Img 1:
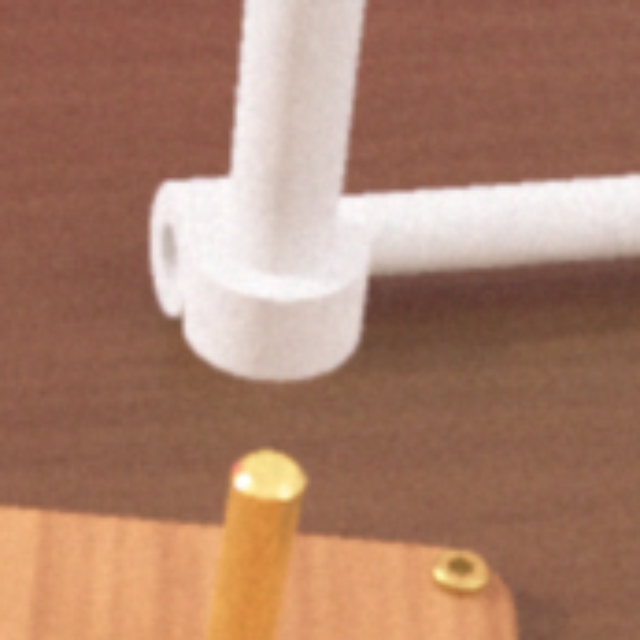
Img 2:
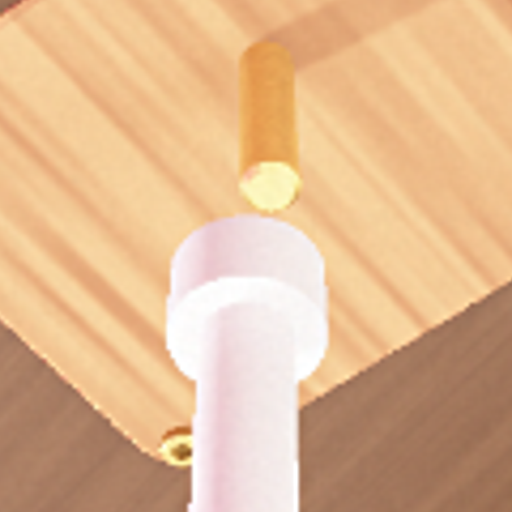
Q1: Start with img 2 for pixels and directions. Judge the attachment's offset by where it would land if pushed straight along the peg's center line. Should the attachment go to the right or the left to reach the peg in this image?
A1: The right
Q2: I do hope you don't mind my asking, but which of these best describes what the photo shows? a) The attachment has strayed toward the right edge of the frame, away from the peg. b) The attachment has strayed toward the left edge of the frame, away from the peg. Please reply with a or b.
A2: b
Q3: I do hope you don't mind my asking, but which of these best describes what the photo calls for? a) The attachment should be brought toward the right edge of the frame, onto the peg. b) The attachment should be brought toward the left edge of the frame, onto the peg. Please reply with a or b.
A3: a
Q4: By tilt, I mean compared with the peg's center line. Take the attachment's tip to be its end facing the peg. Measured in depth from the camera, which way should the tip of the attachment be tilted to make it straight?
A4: Away from the camera
